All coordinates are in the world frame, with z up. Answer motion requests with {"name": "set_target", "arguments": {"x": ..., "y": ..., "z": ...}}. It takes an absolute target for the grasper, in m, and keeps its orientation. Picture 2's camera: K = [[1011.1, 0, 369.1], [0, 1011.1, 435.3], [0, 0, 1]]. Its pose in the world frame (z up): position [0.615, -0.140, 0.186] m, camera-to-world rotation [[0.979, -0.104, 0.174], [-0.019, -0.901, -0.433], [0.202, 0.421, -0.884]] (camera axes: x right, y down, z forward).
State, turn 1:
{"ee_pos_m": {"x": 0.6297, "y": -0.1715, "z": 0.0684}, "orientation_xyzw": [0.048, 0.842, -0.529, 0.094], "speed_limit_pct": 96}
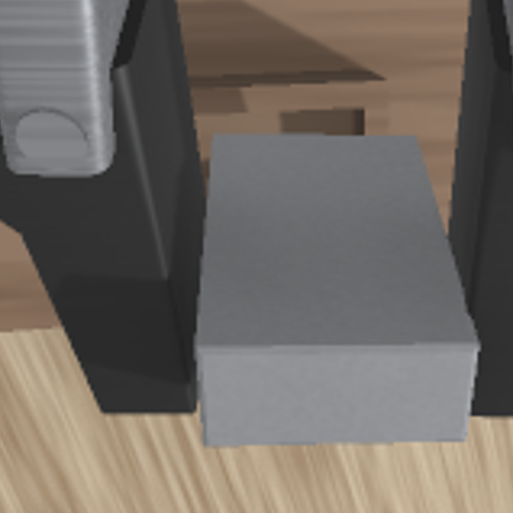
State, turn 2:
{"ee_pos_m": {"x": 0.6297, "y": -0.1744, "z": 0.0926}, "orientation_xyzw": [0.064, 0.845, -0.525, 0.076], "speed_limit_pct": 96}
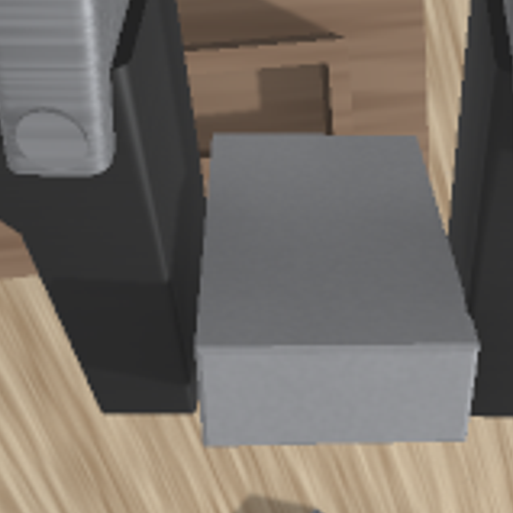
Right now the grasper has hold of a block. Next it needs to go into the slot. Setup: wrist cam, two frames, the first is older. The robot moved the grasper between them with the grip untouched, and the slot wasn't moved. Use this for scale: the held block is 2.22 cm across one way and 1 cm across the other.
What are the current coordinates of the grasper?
{"x": 0.6297, "y": -0.1744, "z": 0.0926}
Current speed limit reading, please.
96%
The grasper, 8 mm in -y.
{"name": "set_target", "arguments": {"x": 0.6297, "y": -0.1824, "z": 0.0926}}
